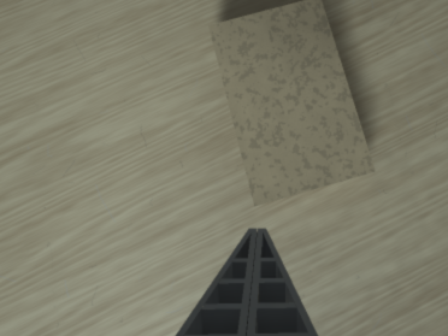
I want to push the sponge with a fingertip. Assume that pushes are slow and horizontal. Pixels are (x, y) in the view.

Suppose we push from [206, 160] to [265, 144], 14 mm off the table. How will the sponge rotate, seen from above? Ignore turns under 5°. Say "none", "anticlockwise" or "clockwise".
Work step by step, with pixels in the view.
In the view, it goes mostly right.
The center of mass is at [288, 99].
The push's line passes below the center of mass.
Pushing right, below the center of mass, turns it counterclockwise.
Answer: anticlockwise
